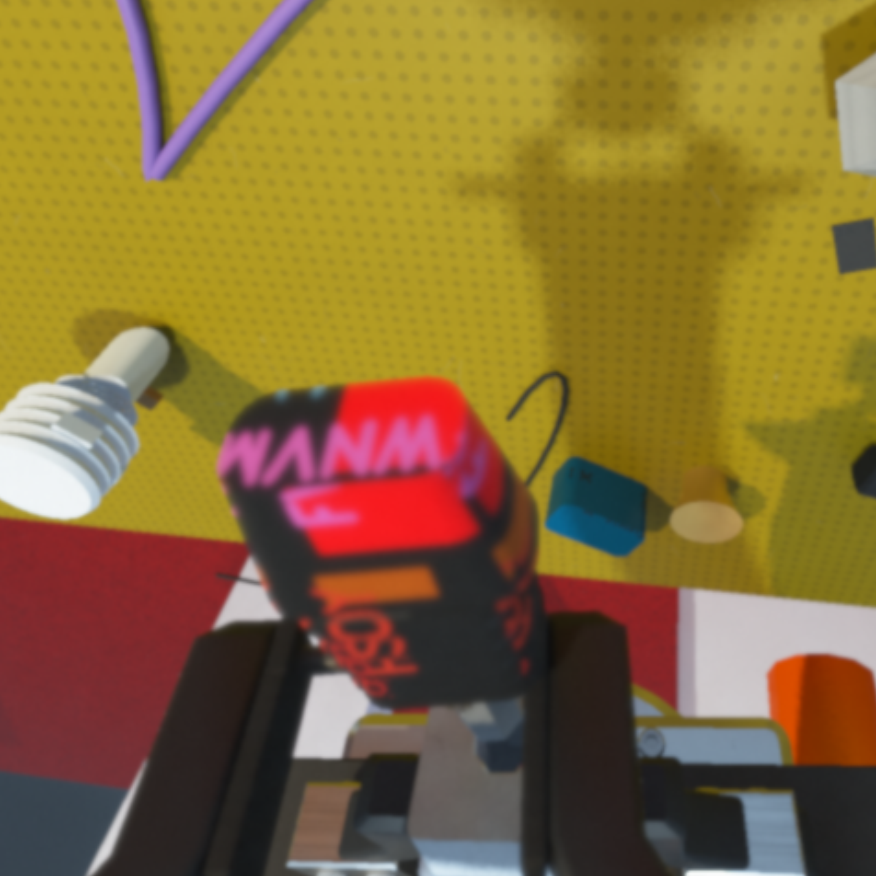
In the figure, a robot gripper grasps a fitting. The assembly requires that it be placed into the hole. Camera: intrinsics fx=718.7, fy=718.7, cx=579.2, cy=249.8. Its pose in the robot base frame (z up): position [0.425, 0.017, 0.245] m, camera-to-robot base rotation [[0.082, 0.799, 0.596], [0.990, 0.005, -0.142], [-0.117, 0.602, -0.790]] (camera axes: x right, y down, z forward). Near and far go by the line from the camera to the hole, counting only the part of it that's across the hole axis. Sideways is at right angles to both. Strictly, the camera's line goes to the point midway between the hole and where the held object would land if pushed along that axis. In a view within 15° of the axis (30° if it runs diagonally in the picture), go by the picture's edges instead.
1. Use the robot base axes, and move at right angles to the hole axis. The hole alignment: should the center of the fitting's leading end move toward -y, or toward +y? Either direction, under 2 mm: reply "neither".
neither
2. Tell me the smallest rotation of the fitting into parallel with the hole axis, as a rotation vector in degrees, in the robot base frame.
[0, -7, 0]
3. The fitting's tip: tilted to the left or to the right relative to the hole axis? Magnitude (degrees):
4° right
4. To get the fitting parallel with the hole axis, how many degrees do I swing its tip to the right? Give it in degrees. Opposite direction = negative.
-4
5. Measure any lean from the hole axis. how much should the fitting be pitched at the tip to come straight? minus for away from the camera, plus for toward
+6°
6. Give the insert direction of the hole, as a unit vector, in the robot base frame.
[1.00, 0.00, 0.03]
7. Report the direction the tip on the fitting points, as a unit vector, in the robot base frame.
[1.00, 0.00, -0.10]
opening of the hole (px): x=504, y=738
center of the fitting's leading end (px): x=494, y=707
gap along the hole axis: 8.2 mm
